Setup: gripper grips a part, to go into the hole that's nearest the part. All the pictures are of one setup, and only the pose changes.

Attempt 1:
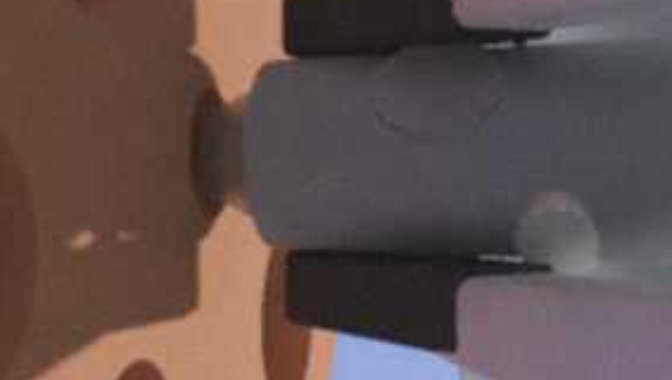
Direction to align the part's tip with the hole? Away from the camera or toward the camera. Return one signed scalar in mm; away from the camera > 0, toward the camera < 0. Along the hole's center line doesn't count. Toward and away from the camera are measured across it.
0.0

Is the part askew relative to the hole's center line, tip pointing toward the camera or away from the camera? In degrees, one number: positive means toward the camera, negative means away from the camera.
0

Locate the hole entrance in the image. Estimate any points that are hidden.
[212, 153]

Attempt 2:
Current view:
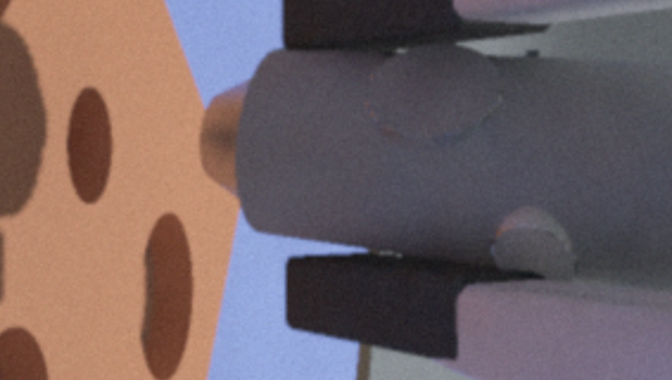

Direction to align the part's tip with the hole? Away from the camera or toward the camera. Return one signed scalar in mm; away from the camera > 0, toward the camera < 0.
4.5

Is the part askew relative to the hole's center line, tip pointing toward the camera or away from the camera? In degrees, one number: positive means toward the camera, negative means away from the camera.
-7

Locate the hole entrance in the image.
[90, 145]

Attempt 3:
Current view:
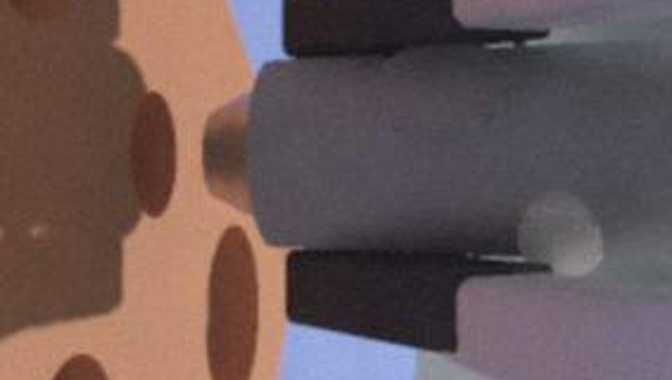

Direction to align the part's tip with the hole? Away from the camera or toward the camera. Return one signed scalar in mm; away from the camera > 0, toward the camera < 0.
0.0

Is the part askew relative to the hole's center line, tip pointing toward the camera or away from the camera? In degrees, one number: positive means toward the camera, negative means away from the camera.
0

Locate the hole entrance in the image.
[155, 154]

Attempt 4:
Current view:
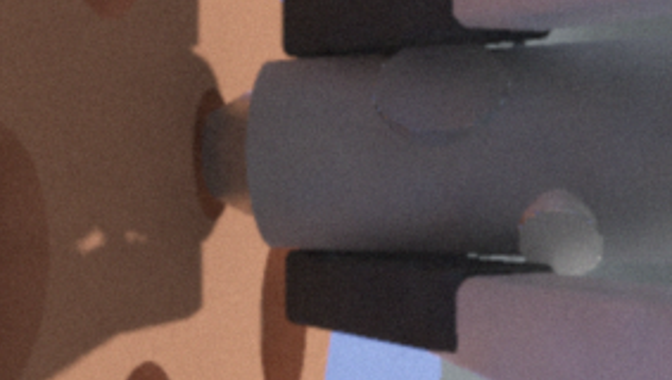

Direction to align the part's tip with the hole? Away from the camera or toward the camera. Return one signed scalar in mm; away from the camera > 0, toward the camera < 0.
0.0

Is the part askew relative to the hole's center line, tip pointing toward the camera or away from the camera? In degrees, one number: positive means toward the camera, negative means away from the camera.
0

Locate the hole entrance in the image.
[214, 154]

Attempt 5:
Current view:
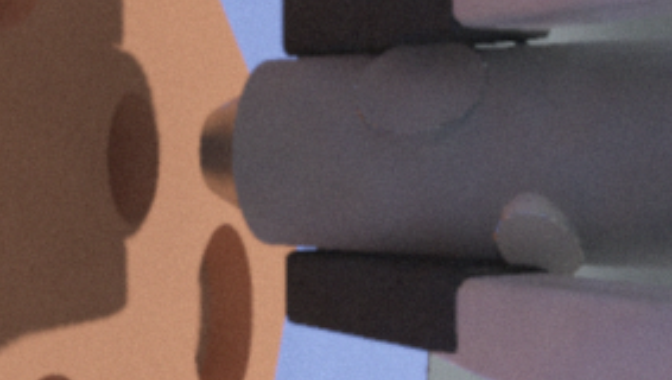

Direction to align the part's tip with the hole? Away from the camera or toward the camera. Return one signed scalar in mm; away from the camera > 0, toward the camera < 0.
-9.2

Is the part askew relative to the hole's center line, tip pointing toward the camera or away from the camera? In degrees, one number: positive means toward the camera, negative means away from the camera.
-7

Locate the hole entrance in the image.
[134, 158]

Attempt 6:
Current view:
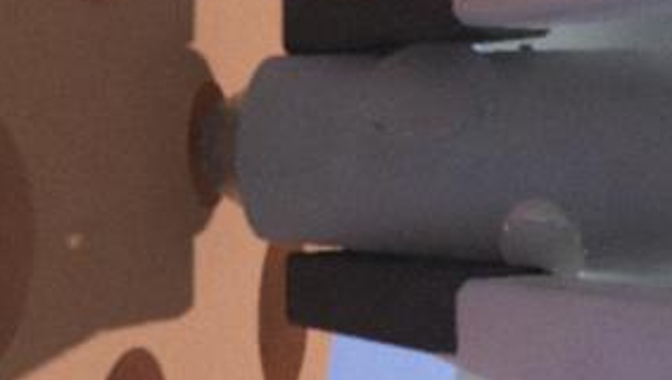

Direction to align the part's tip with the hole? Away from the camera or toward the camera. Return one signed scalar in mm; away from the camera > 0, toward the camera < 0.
-0.5

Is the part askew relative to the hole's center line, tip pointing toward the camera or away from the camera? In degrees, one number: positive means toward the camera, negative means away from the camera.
-4

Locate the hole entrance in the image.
[211, 144]

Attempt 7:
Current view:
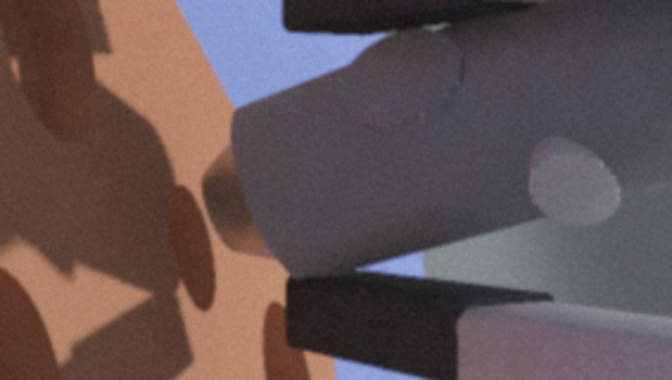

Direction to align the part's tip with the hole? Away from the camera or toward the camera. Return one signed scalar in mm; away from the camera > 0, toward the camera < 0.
1.8

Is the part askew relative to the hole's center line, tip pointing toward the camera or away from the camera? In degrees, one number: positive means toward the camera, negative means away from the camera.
-5

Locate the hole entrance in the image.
[193, 247]

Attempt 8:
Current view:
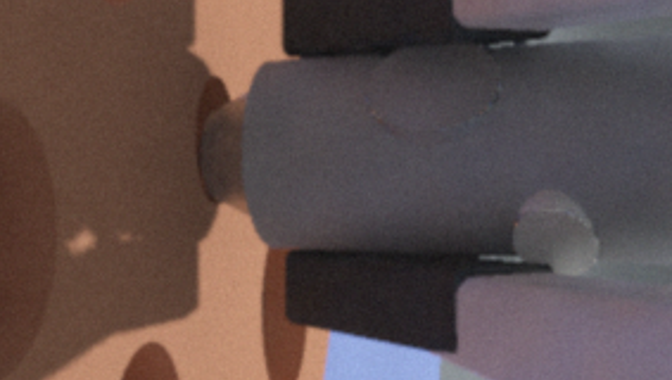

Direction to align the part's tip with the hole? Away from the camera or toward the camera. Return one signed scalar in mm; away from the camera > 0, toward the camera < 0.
1.6

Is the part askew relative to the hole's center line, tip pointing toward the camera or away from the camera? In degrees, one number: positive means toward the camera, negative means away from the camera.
-2

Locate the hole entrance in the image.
[216, 140]
